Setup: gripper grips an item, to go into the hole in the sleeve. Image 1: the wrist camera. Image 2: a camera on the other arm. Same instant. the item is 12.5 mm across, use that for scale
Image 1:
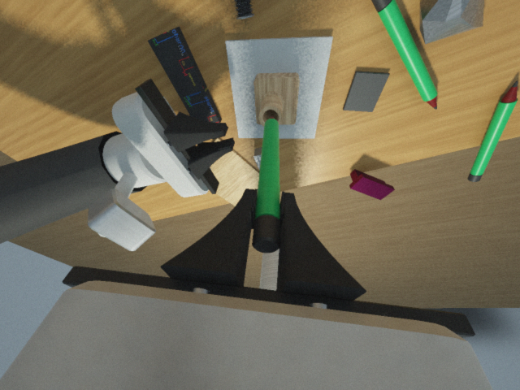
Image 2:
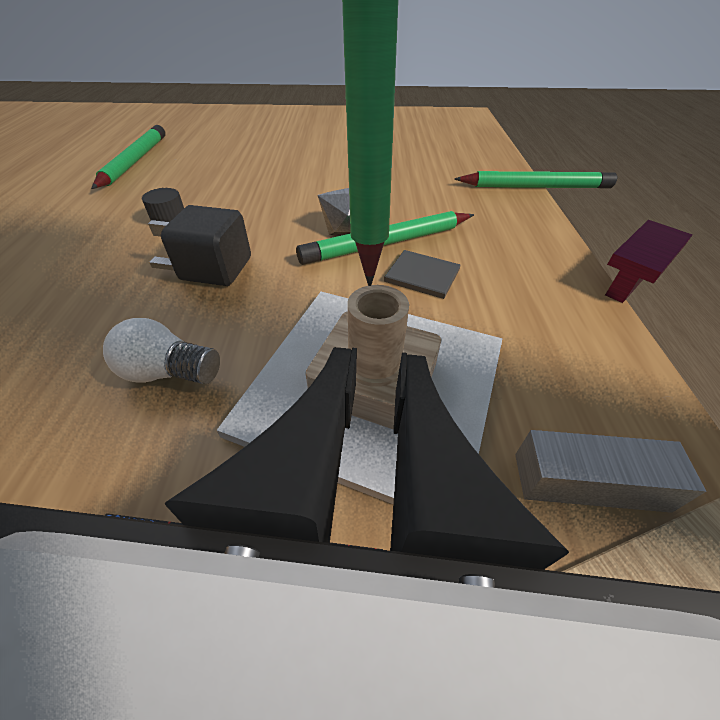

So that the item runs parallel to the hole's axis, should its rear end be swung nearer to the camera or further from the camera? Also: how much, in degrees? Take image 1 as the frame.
2° further
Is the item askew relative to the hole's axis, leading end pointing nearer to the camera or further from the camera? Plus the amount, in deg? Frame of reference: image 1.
2° further
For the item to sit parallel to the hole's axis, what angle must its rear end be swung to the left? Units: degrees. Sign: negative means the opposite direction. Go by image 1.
1
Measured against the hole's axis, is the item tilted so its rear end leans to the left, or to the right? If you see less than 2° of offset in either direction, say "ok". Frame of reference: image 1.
ok
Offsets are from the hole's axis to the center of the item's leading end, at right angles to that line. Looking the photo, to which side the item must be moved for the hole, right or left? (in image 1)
Left
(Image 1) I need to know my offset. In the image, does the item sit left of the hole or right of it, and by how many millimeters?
Right of it, 1.3 mm
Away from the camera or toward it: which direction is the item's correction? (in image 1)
Away from the camera.
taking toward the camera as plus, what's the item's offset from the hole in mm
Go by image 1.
+4.4 mm
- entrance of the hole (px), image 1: x=270, y=117
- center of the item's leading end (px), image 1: x=271, y=116
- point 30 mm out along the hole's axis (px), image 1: x=268, y=133
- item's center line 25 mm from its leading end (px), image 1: x=271, y=128
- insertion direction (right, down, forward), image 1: [0.09, -0.73, 0.68]
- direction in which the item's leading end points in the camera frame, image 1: [0.06, -0.70, 0.71]
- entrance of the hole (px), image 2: x=378, y=303
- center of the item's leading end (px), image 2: x=369, y=285
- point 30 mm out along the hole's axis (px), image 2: x=382, y=227
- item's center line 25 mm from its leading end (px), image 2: x=369, y=218
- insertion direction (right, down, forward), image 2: [-0.01, 0.67, 0.74]
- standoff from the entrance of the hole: 0.59 cm
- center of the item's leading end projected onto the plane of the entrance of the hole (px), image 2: x=369, y=298
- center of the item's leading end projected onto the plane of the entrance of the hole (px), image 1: x=272, y=113
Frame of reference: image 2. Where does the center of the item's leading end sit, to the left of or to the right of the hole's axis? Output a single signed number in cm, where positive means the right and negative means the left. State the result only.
-0.34
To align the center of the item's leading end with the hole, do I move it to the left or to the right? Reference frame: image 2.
right
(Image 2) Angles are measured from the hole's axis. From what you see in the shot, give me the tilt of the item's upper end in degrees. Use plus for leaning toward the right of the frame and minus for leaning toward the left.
-2°
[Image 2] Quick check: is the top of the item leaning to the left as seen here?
Yes.
